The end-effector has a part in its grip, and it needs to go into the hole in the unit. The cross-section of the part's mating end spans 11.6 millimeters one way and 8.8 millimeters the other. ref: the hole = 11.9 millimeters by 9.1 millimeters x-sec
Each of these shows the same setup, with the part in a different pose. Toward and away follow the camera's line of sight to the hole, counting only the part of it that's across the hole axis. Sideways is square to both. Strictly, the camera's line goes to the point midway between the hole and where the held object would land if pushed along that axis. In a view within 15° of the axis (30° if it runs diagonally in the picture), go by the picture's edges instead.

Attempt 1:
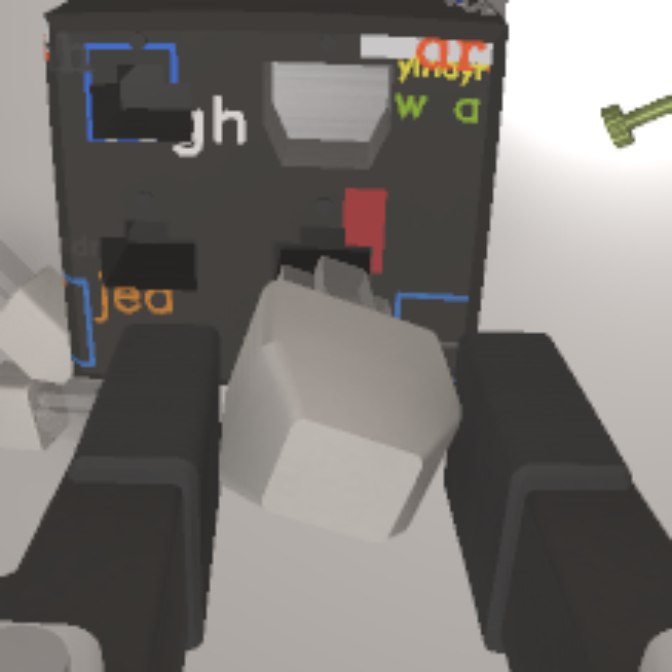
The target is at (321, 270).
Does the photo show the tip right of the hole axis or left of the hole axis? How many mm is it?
right, 0.7 mm
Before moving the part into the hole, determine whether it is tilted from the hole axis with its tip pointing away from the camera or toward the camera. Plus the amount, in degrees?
away, 5.3°
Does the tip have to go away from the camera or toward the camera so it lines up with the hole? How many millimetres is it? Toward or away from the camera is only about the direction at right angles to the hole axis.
away, 2.8 mm
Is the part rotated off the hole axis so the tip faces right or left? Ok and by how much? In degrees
left, 3.6°
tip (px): (325, 308)
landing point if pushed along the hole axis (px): (330, 250)
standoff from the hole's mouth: 16.0 mm

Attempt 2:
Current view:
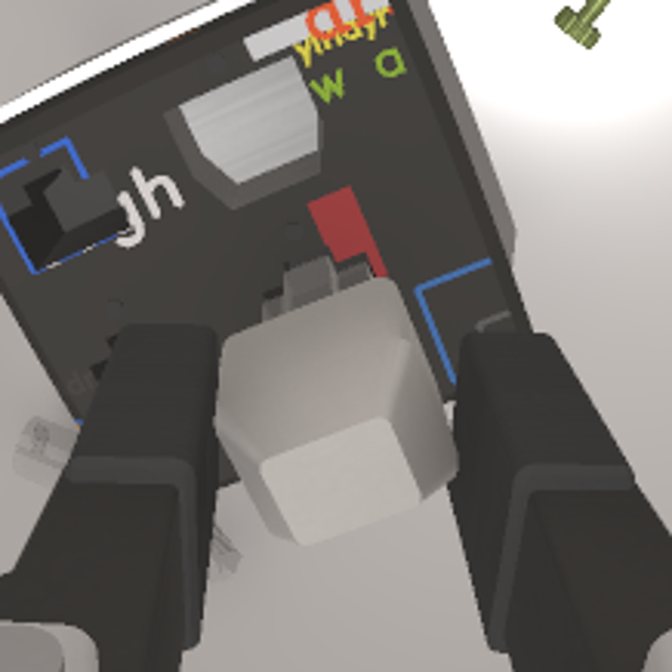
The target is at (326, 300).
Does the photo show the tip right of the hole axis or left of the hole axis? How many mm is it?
left, 0.1 mm
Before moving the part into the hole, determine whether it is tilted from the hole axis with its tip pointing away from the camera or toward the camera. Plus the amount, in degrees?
0.0°
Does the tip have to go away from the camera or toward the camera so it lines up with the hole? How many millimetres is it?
0.0 mm
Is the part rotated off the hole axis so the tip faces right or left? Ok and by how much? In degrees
right, 0.2°
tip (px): (326, 308)
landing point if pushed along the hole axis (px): (325, 300)
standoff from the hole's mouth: 2.4 mm

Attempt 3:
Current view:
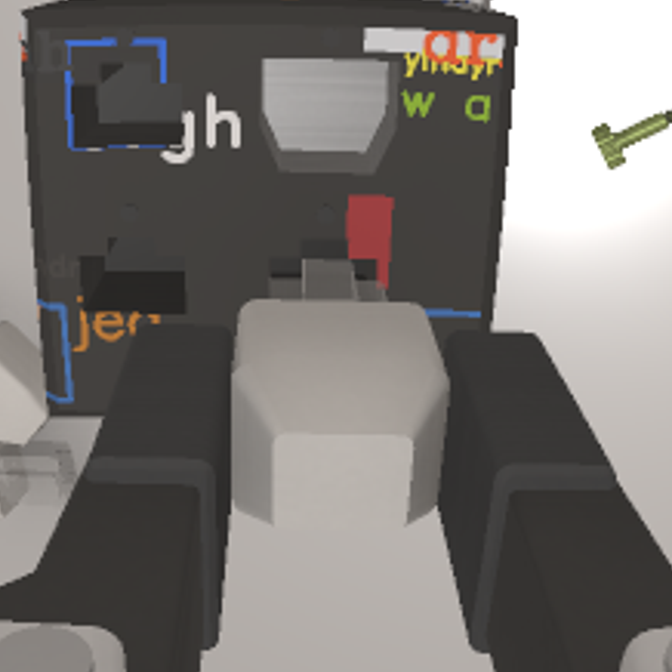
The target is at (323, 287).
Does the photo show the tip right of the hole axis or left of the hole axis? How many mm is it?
0.0 mm
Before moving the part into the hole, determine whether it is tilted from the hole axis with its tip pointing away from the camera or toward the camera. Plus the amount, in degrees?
0.0°
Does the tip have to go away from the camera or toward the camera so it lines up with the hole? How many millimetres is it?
0.0 mm
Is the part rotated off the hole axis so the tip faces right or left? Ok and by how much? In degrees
0.0°
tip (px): (325, 308)
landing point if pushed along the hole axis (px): (323, 287)
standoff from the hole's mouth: 6.7 mm

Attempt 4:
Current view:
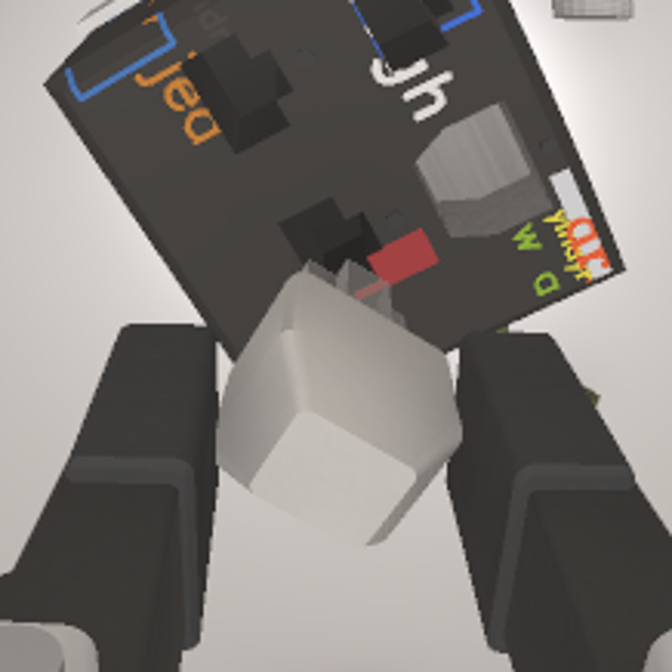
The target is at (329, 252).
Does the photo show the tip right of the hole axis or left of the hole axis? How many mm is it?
right, 0.5 mm
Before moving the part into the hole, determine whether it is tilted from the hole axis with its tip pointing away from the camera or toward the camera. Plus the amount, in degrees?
away, 7.4°
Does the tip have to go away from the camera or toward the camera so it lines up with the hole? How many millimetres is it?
toward, 1.8 mm
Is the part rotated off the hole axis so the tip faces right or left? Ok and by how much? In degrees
right, 3.1°
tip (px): (340, 312)
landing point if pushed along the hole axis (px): (335, 266)
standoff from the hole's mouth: 11.5 mm

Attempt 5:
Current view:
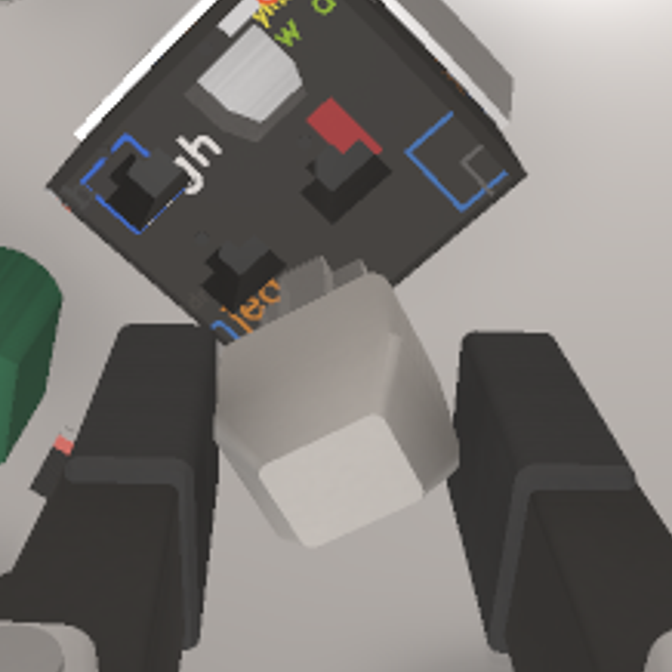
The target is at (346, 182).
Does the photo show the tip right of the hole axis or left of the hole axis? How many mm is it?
left, 2.9 mm
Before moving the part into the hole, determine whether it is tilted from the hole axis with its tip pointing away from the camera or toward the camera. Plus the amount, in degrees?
away, 4.6°
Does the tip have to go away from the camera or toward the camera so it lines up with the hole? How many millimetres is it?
toward, 0.1 mm
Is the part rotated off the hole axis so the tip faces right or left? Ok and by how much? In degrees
left, 2.3°
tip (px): (325, 308)
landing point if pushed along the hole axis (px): (325, 183)
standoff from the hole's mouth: 41.9 mm

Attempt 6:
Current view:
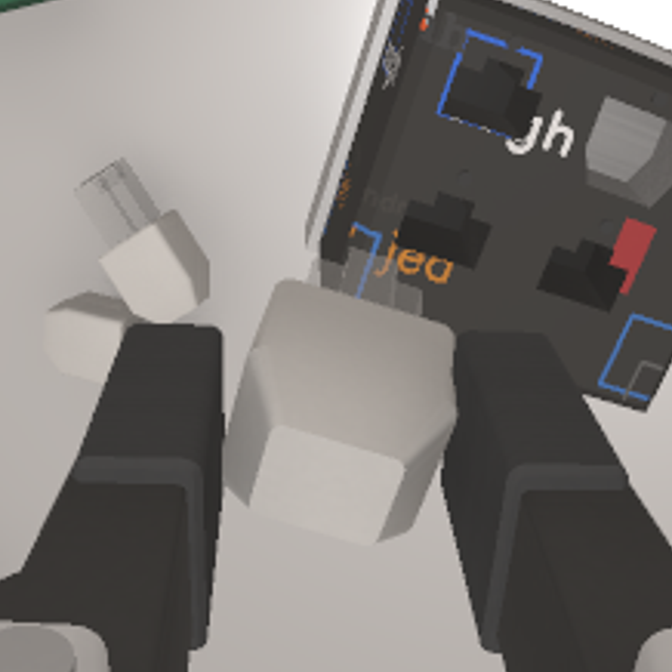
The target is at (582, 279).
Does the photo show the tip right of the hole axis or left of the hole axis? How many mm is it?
left, 25.8 mm
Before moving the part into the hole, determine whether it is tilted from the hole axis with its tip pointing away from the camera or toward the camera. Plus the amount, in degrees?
away, 3.9°
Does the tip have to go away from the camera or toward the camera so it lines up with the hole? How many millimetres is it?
away, 23.2 mm
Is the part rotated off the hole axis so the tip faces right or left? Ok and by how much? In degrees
right, 5.5°
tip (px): (359, 300)
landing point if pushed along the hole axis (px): (348, 206)
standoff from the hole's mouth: 30.6 mm

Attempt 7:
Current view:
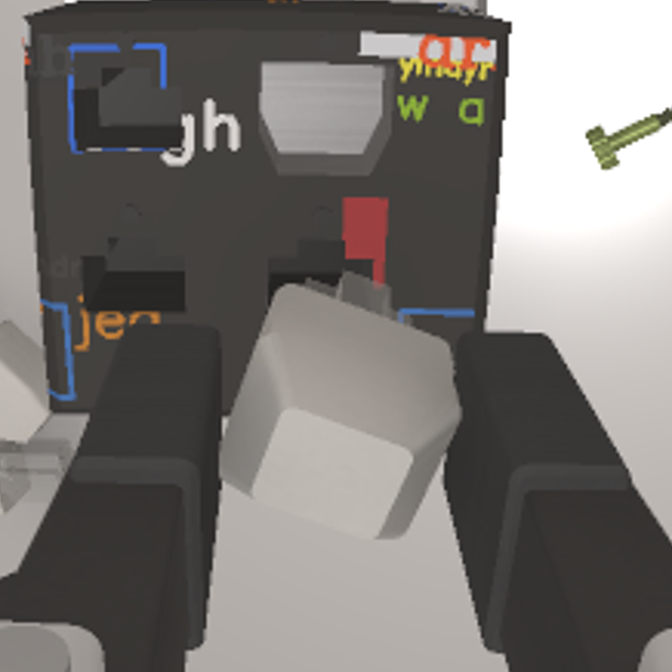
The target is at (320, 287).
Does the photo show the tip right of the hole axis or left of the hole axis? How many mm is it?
right, 2.6 mm
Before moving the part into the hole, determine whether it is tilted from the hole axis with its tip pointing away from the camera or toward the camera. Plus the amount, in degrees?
away, 4.4°
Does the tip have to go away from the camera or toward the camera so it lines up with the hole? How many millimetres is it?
toward, 1.2 mm
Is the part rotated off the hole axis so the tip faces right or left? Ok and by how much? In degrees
right, 4.8°
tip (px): (348, 324)
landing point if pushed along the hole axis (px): (344, 294)
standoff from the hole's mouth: 9.1 mm
